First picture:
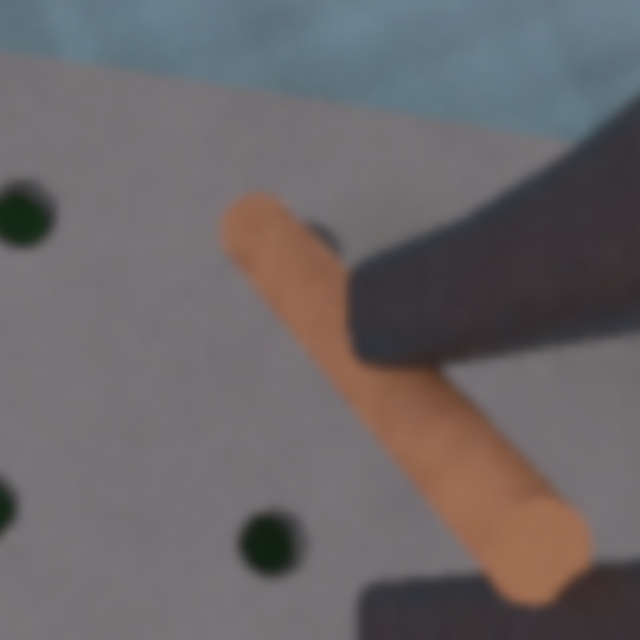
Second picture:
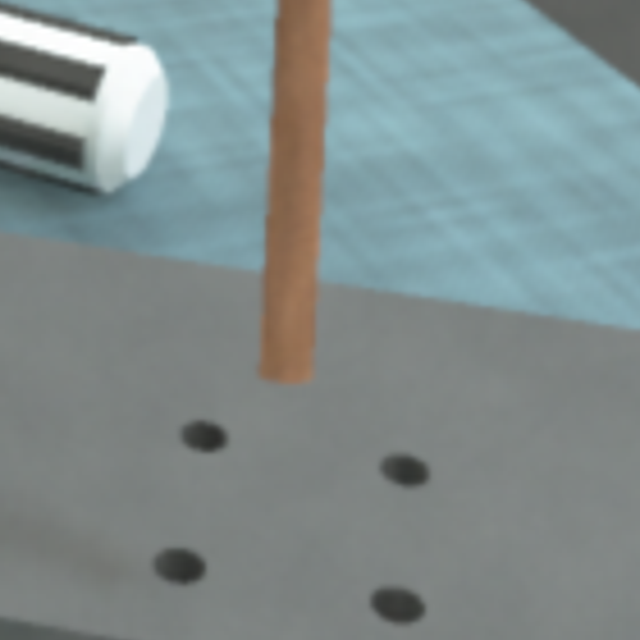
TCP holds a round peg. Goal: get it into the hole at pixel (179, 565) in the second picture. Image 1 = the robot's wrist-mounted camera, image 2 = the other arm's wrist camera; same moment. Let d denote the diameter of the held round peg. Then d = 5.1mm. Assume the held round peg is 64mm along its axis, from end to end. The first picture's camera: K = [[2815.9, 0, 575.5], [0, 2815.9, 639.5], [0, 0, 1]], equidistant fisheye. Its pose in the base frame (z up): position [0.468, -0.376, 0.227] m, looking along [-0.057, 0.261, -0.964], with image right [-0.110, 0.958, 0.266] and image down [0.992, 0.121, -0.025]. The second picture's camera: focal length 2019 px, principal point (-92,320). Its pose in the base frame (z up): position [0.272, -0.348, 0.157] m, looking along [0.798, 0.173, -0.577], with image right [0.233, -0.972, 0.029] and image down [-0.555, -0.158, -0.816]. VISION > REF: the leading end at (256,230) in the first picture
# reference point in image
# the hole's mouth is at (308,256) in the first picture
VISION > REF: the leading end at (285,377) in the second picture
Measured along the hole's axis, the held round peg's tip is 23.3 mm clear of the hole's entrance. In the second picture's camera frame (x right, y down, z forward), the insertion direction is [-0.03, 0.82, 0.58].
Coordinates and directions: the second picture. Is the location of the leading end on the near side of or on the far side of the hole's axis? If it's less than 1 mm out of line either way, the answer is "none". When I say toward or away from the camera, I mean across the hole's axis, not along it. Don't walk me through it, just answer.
far side
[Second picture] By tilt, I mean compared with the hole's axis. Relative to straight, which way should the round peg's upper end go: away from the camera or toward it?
Its upper end should go toward the camera.
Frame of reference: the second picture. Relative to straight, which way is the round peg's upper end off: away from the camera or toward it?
Its upper end is off away from the camera.
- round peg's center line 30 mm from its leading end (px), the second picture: (301,63)
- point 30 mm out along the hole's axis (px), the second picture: (213,326)
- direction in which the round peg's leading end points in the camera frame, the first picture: [-0.31, -0.36, 0.88]
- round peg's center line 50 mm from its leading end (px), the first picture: (457,458)
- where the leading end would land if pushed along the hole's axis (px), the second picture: (254,559)
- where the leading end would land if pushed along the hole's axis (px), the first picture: (207,282)
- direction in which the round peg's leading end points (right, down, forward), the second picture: [-0.01, 0.98, 0.21]
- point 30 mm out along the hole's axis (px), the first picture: (388,184)
